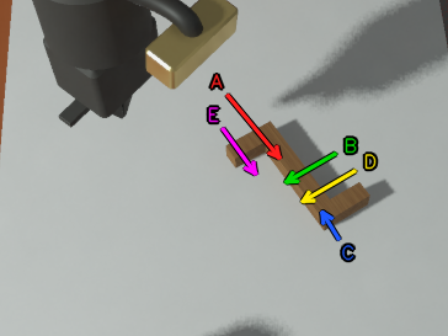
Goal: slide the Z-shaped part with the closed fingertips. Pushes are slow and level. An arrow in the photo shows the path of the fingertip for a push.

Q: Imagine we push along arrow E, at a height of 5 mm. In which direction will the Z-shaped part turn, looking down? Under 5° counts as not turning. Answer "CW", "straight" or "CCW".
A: CCW
